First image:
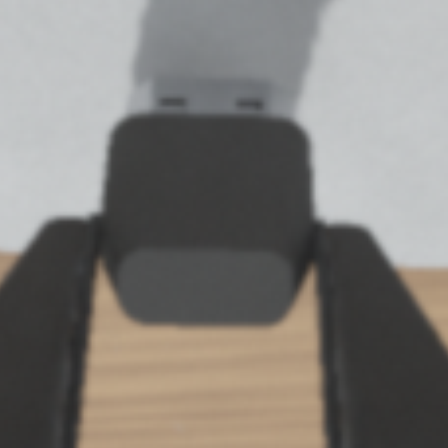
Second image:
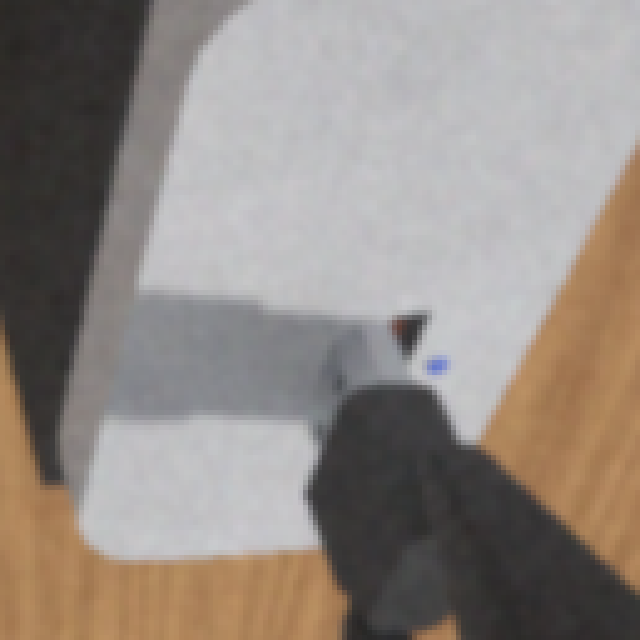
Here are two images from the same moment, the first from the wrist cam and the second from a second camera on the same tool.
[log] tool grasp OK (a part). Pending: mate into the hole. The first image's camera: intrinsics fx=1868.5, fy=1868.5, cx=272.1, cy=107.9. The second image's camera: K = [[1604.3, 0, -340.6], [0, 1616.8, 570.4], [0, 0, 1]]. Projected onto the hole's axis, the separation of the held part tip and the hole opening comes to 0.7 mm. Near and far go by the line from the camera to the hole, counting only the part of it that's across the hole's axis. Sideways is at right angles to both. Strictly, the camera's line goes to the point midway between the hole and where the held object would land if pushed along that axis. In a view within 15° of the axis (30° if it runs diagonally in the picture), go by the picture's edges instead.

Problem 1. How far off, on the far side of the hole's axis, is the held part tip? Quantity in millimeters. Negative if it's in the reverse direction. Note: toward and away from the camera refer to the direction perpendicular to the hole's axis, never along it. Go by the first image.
-4.0

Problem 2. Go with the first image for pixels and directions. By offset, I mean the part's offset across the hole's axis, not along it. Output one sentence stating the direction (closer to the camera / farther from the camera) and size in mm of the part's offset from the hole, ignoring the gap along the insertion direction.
The part is 4.0 mm closer to the camera.

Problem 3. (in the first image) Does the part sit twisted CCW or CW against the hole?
It sits twisted 3° CW.

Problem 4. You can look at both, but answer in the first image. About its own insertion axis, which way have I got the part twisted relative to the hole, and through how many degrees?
Clockwise, through 3 degrees.

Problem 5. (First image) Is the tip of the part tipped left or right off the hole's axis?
left

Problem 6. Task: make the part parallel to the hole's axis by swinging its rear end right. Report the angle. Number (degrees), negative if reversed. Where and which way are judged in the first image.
-4

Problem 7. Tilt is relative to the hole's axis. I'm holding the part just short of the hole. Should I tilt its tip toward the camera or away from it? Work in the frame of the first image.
Toward the camera.

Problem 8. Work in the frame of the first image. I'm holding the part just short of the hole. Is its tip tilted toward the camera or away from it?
Away from the camera.

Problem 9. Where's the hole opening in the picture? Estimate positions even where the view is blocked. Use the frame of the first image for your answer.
(216, 135)

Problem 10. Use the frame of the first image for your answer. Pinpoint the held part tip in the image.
(211, 99)

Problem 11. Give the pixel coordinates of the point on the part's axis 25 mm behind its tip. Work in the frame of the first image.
(206, 278)

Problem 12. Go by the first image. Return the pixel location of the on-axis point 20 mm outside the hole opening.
(190, 286)

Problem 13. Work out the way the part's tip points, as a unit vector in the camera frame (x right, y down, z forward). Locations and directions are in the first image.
[-0.01, -0.52, 0.85]

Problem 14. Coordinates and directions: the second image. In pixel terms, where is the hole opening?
(381, 368)

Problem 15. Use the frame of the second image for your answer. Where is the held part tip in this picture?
(340, 379)

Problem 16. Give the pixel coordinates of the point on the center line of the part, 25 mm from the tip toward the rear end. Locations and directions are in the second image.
(421, 574)

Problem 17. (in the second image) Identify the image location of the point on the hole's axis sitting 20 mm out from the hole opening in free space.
(454, 532)

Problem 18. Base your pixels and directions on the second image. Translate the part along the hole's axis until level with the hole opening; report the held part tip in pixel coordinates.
(338, 373)

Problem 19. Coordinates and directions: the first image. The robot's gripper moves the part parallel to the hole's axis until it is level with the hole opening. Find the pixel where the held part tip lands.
(212, 95)

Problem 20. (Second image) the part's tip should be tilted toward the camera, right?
yes
